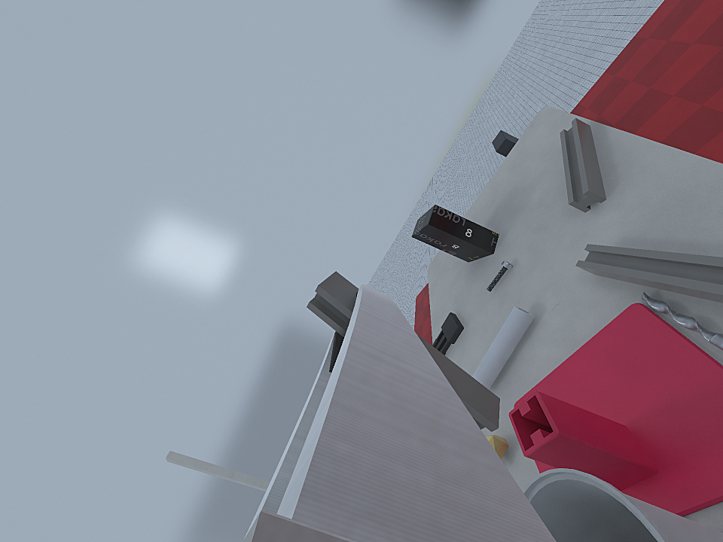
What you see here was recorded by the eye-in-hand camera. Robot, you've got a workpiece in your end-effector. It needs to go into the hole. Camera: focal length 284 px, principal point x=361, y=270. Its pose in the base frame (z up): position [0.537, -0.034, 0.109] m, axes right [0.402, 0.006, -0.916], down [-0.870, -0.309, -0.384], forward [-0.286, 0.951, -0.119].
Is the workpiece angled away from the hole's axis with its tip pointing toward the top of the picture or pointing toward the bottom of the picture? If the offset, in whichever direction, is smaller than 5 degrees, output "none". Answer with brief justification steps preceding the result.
Tip at x=486, y=419
50 mm back along its center line: x=391, y=344
If it were straight, that would be at x=378, y=379
The difference has a component of 38.3 px toward the top of the picture
At about 2.47 px/mm, that's 38.3 / 2.47 = 15.5 mm
Its tail end leans asin(15.5 / 50) = 18° that way, so its tip points toward the bottom of the picture
So: down
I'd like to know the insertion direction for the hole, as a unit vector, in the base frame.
[0.00, 0.00, -1.00]
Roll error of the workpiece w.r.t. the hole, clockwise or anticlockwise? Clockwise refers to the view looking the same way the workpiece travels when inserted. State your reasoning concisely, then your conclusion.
Across its tip, its midline runs from x=474, y=426 to x=499, y=412
Matched to the hole, that would run from x=474, y=428 to x=499, y=411
So it's rolled about 6° clockwise
So: clockwise
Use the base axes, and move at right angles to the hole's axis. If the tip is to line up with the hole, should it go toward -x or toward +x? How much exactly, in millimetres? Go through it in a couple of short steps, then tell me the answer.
Move toward the bottom of the picture ≈ -5.3 mm, along [-0.83, -0.56, 0.00]
Move further from the camera ≈ -0.4 mm, along [-0.56, 0.83, 0.00]
x: -5.3 × -0.83 + -0.4 × -0.56 = 4.6 mm
So: +x, 4.6 mm
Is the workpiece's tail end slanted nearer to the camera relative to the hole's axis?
no
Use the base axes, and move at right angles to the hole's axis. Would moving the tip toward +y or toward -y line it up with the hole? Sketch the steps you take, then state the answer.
Move toward the bottom of the picture ≈ -5.3 mm, along [-0.83, -0.56, 0.00]
Move further from the camera ≈ -0.4 mm, along [-0.56, 0.83, 0.00]
y: -5.3 × -0.56 + -0.4 × 0.83 = 2.6 mm
So: +y
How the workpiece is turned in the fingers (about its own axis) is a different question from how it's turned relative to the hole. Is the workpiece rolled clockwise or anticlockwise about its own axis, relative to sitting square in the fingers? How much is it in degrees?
clockwise, 20 degrees
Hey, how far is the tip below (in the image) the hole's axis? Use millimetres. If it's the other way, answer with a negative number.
5.3
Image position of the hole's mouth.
x=530, y=422
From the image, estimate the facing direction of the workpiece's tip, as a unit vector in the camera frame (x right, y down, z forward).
[0.79, 0.60, -0.12]
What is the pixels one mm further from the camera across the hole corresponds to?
1.9
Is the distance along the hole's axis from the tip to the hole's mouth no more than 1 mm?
no
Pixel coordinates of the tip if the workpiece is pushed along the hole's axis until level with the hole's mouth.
x=527, y=435
